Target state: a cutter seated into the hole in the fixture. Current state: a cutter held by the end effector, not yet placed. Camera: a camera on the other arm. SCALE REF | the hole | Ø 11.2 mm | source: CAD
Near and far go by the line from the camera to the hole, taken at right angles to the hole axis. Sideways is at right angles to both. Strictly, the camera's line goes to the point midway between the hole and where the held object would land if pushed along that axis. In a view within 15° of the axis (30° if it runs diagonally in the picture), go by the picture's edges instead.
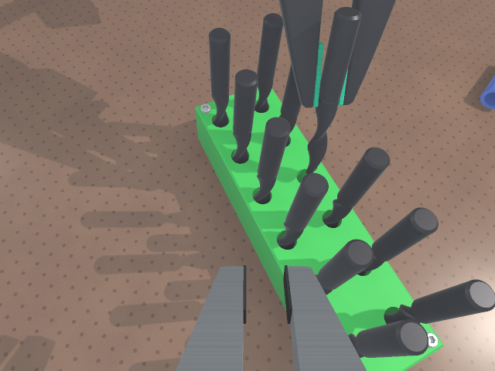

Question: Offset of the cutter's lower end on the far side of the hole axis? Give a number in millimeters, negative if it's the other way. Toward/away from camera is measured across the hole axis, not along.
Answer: 0.9

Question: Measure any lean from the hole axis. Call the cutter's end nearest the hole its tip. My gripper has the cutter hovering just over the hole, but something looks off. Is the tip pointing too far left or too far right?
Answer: Too far right.

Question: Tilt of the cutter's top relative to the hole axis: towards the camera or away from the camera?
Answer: Away

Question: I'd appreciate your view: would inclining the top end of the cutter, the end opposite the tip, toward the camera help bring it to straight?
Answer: Yes

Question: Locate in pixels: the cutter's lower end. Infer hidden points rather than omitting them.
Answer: [311, 168]

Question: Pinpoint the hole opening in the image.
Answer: [305, 177]

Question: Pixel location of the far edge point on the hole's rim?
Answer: [309, 169]

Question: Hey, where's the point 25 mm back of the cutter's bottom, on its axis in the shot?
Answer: [319, 135]

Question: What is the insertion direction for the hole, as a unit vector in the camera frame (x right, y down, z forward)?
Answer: [-0.06, 0.46, 0.89]

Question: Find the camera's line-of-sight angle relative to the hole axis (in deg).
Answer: 32

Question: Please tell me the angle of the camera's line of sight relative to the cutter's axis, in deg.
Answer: 45

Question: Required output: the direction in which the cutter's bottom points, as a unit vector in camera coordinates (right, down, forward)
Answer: [-0.02, 0.65, 0.76]

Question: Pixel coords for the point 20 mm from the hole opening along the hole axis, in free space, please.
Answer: [313, 159]

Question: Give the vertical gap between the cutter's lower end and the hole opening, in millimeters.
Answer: 9.7

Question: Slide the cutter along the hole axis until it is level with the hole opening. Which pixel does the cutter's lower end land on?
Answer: [308, 176]
